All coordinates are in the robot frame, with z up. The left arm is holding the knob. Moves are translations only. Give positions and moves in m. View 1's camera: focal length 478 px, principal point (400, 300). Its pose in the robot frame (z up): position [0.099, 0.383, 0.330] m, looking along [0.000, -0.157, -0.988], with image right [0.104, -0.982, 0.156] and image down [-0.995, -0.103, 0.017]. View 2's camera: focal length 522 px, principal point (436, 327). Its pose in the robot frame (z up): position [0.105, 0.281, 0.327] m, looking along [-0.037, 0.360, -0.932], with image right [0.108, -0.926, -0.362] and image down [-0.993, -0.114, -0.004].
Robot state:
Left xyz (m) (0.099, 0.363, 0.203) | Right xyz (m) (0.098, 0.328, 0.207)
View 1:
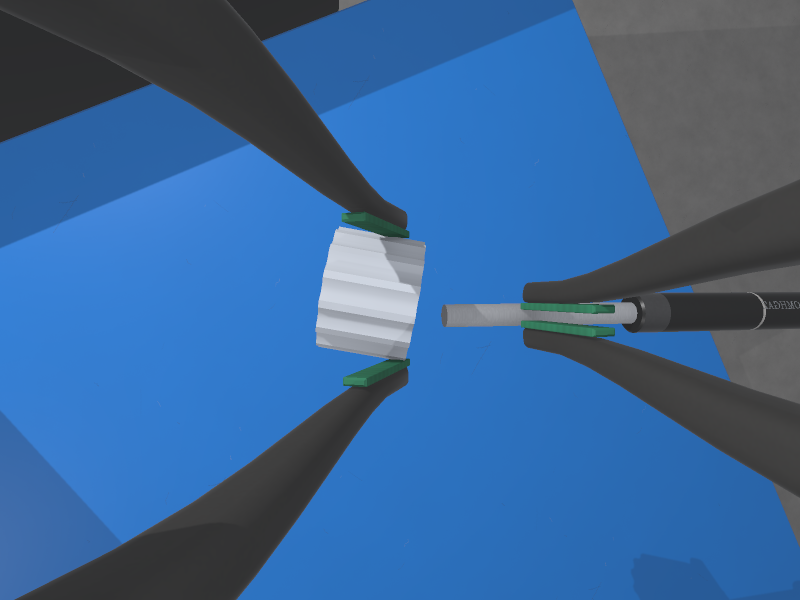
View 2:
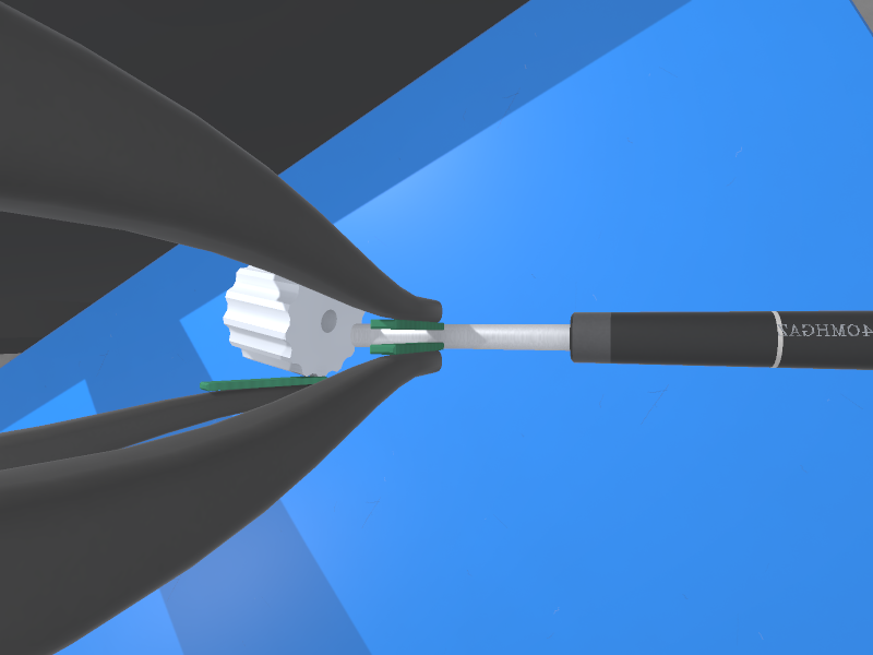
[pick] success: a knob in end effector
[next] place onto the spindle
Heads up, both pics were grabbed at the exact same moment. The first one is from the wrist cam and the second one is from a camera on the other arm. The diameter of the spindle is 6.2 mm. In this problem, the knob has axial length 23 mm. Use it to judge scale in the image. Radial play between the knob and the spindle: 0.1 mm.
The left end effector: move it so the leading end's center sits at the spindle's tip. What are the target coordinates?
(0.096, 0.354, 0.203)
